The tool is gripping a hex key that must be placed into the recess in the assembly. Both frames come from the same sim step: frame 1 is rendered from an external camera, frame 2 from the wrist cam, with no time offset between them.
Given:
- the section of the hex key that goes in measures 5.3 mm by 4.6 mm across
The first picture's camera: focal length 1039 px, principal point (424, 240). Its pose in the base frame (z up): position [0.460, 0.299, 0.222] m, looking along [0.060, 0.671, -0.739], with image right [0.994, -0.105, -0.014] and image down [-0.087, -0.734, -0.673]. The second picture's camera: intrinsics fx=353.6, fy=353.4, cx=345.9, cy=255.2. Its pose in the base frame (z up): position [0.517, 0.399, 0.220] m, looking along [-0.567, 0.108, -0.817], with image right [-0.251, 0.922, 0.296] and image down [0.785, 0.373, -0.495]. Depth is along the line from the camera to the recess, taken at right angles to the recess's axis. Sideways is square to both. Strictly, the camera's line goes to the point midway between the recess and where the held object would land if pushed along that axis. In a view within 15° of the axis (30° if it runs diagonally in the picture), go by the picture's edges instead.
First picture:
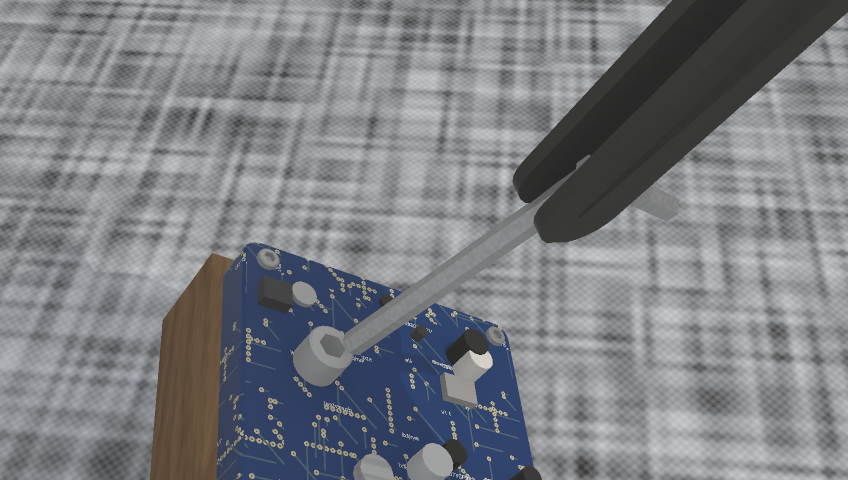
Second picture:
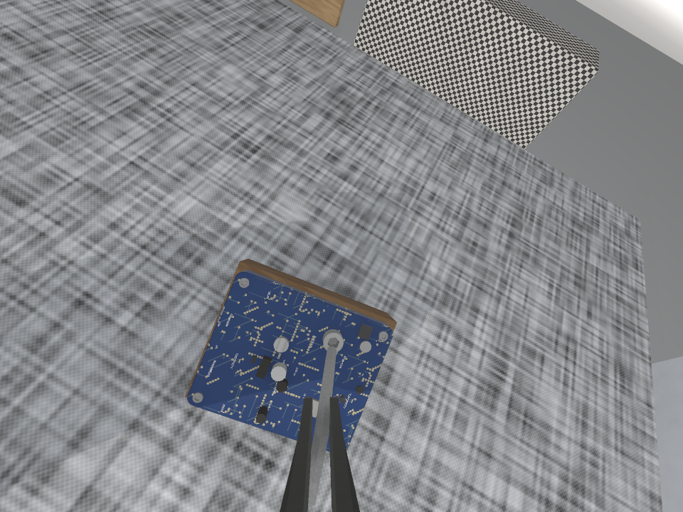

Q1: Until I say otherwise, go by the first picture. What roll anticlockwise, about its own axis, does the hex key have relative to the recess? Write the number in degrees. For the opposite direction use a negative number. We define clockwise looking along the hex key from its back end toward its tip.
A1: 12
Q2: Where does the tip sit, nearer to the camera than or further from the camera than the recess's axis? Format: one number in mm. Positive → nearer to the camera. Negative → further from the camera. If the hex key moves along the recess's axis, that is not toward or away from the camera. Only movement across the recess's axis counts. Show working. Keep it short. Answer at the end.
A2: The first picture: tip at (351, 344), recess at (332, 345)
The second picture: tip at (331, 350), recess at (333, 343)
Let g be the gap along the axis, d the offset away from the first picture's camera, and s the offset to the right in the first picture
s ≈ 2.6 mm
In the first picture it looks 2.7 mm out along the axis: 0.74 g + 0.68 d - 0.01 s = 2.7
In the second picture it looks 3.4 mm out along the axis: 0.29 g + 0.9 d + 0.32 s = 3.4
Solving: g = 1.5 mm, d = 2.4 mm
=> -2.4
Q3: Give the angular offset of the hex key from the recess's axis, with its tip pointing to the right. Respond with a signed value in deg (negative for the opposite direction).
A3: -9
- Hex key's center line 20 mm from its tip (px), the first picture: (416, 299)
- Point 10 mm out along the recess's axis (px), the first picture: (357, 318)
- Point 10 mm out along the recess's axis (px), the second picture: (334, 348)
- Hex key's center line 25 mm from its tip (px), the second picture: (328, 375)
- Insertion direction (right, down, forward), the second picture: [-0.10, -0.04, 0.99]
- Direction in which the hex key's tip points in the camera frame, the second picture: [0.01, -0.16, 0.99]
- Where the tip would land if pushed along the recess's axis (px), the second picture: (331, 349)
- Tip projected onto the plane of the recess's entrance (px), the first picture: (347, 348)
